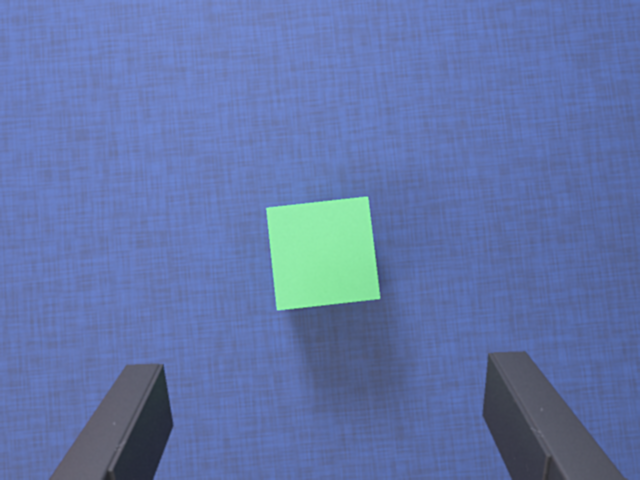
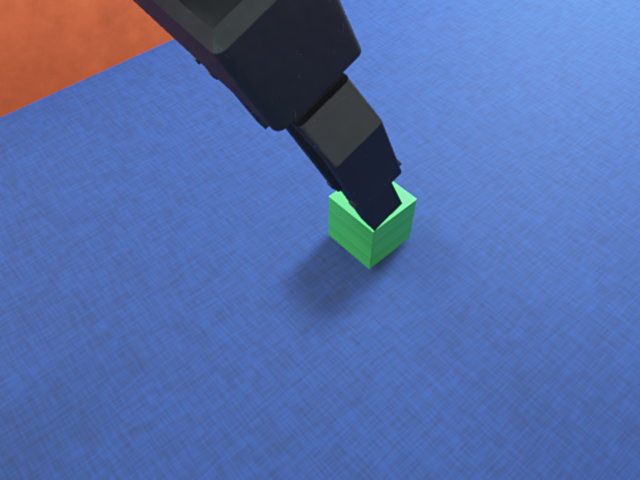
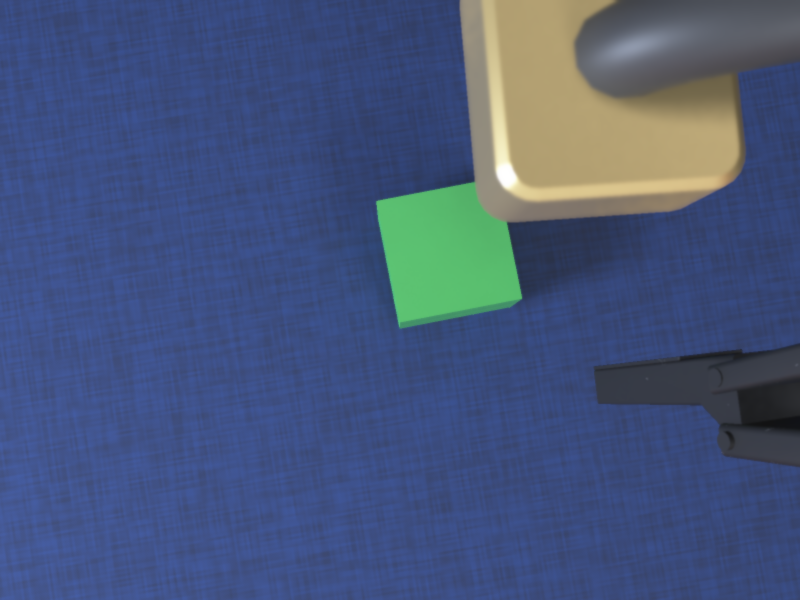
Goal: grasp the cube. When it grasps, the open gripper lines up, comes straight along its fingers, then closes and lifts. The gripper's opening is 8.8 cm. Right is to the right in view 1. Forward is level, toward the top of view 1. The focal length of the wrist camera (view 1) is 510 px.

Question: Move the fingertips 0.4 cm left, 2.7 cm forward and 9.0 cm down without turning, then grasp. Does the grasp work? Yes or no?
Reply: Yes

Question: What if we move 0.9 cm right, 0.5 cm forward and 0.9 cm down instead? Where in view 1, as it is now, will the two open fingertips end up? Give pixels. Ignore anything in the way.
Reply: (209, 371) and (505, 361)

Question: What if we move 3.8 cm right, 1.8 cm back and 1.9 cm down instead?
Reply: (306, 440) and (587, 431)
